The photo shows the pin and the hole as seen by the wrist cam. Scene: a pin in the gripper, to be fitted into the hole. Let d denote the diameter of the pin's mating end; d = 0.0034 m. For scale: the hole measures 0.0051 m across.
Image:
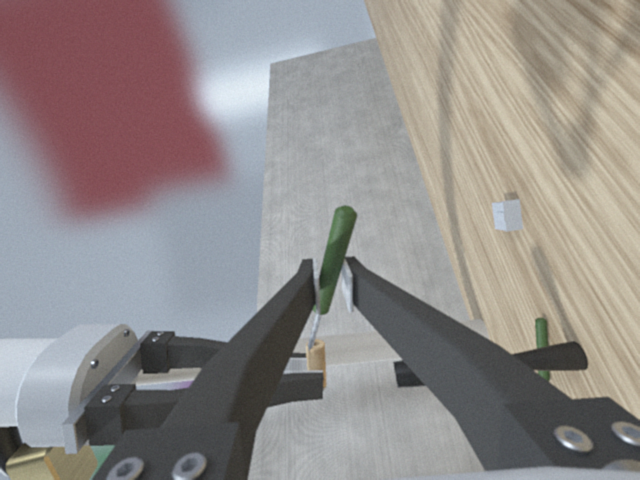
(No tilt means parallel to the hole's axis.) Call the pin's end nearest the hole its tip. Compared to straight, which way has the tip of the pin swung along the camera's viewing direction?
Away from the camera
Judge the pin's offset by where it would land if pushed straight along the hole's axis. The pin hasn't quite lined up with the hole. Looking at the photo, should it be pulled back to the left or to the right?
It should be pulled back to the right.
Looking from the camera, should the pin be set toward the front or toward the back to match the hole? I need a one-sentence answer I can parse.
It should be set toward the back.
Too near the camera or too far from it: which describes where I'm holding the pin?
Too near the camera.
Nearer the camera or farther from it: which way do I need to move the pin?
Farther from it.
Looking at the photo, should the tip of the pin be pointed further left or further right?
It should be pointed further right.
